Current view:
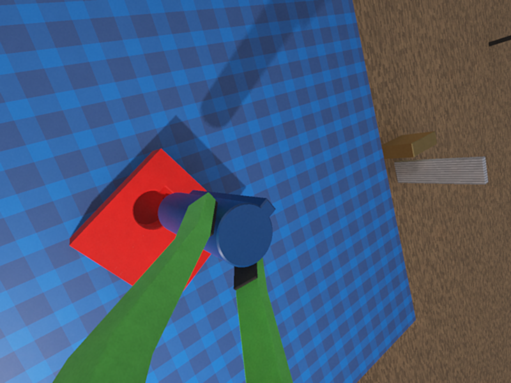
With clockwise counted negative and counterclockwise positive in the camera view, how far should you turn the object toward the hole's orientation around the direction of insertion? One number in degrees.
+3.5°
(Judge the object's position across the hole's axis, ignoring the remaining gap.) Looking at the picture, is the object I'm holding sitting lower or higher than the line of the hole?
higher
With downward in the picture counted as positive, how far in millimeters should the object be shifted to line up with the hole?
+2.6 mm
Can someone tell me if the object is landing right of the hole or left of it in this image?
It's landing right of it.
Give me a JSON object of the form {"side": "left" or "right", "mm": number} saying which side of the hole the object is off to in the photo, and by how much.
{"side": "right", "mm": 6.1}
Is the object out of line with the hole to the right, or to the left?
right
